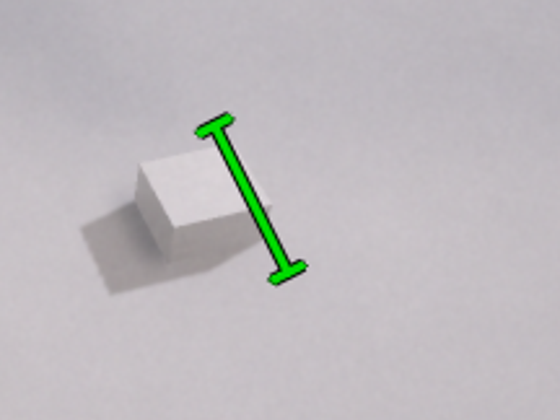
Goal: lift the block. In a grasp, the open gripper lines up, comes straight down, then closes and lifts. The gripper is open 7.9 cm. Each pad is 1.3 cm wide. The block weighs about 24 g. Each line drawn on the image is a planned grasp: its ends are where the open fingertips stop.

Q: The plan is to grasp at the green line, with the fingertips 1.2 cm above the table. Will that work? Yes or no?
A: Yes
